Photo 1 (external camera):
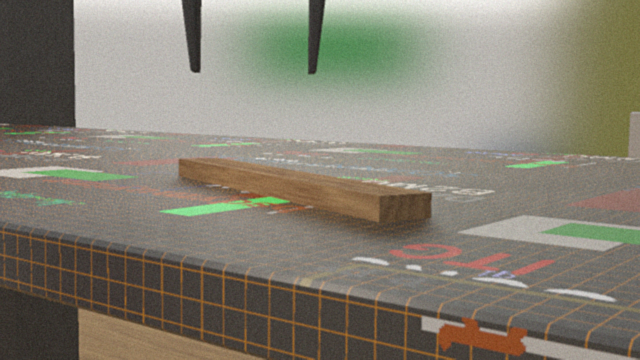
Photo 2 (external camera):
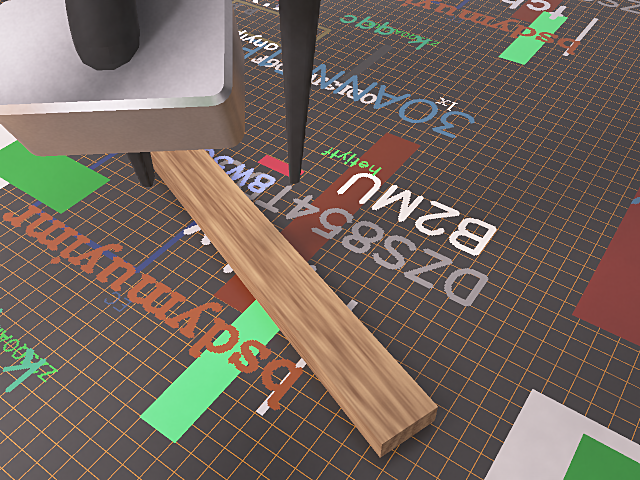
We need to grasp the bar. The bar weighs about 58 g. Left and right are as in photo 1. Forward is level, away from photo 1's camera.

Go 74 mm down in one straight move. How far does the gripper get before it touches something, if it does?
About 59 mm
